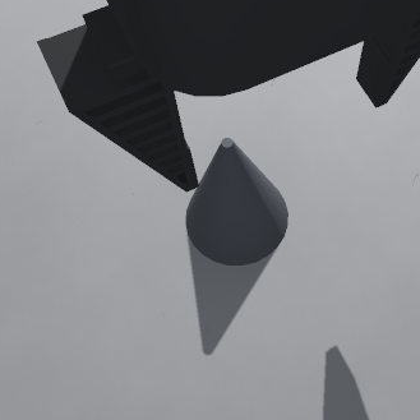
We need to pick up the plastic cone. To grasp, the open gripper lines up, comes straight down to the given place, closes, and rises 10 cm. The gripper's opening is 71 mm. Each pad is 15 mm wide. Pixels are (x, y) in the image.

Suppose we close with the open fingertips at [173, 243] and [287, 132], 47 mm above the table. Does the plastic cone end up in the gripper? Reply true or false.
true
